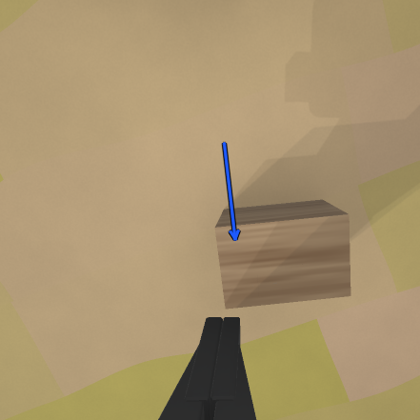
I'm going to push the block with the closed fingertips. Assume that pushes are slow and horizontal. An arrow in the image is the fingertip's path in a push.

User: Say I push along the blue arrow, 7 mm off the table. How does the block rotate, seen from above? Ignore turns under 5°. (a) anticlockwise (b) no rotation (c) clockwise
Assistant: a
